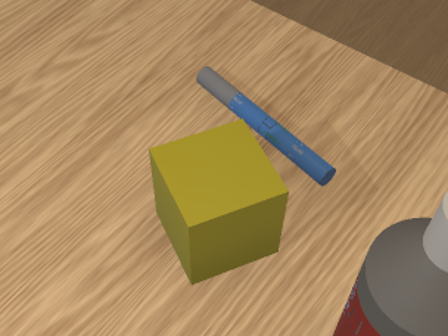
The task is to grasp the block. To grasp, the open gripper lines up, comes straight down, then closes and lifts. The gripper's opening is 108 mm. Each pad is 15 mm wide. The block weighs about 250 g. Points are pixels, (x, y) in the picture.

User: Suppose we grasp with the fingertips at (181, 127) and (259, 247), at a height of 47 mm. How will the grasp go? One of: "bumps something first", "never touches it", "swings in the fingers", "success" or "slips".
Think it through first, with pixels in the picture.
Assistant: Way in: clear.
The fingers overlap it by 21 mm from their tips.
Width at the pads: 64 mm
Once gripped, the pads press on it head-on.
Weight: about 250 g
Center of mass: (216, 203), 4 mm horizontally from the middle of where it's gripped
The pads can hold that.
Answer: success
